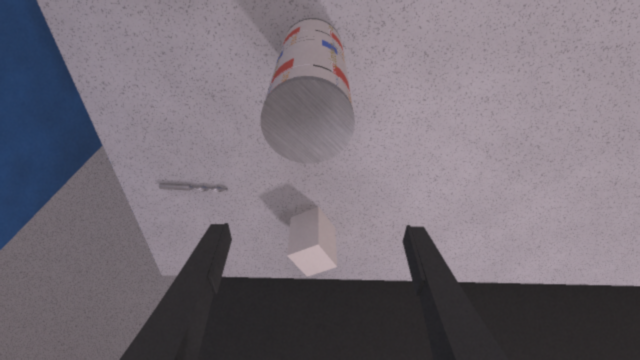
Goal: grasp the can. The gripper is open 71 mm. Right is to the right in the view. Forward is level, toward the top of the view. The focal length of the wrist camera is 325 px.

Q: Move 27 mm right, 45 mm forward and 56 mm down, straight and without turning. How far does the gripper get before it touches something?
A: All the way

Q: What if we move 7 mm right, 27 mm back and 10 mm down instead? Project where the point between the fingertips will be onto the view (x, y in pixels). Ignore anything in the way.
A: [333, 254]

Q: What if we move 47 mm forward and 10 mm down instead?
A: [317, 117]

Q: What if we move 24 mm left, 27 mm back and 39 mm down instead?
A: [274, 212]

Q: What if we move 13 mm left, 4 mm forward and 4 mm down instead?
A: [286, 217]
